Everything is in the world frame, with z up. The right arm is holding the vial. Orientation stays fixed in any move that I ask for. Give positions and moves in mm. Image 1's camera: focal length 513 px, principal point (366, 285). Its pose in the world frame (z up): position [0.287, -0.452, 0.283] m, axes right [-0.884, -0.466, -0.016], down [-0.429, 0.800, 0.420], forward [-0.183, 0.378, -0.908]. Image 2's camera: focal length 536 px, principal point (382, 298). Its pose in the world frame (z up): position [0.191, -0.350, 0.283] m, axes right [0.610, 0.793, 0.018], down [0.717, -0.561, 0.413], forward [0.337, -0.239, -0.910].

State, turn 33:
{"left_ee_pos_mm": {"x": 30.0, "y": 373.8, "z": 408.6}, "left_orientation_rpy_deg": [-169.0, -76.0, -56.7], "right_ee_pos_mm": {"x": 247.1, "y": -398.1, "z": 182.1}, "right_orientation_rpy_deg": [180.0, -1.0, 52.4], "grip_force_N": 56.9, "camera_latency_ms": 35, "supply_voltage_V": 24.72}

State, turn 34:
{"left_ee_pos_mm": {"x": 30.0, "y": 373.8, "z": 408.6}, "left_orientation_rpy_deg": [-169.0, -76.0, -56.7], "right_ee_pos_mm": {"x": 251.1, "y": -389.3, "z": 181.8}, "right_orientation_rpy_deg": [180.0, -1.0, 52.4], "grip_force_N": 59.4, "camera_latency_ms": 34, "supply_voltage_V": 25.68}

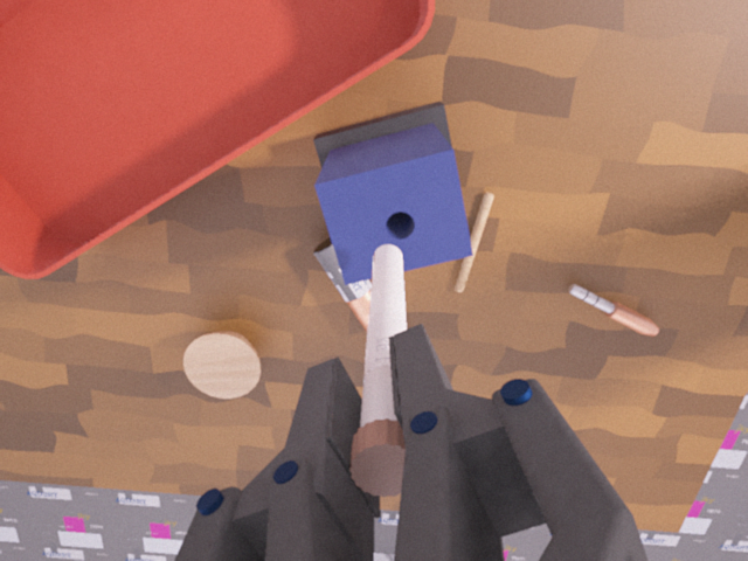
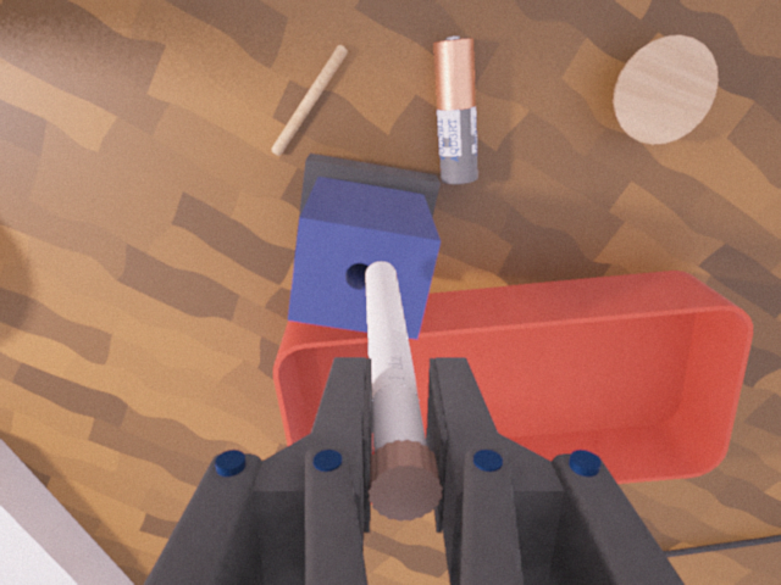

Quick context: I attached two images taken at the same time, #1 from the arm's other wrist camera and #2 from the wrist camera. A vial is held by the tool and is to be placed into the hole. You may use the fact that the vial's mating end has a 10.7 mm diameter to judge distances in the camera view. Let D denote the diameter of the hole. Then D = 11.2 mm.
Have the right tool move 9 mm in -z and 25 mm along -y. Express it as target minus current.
{"x": 0.0, "y": -25.0, "z": -9.0}
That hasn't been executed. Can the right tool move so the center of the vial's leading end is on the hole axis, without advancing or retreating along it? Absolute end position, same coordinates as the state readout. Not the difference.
{"x": 250.6, "y": -399.0, "z": 181.8}
